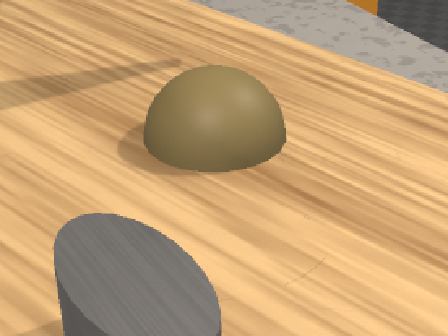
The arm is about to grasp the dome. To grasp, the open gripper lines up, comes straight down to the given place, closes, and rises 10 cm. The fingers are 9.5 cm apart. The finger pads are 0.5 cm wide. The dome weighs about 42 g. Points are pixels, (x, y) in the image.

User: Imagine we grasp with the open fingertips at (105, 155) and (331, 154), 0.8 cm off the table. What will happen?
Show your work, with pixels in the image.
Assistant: Way in: clear.
The fingers overlap it by 0.7 cm from their tips.
They only catch its edge, so the first finger pushes it aside.
Answer: A finger catches its edge, and pushes it aside.
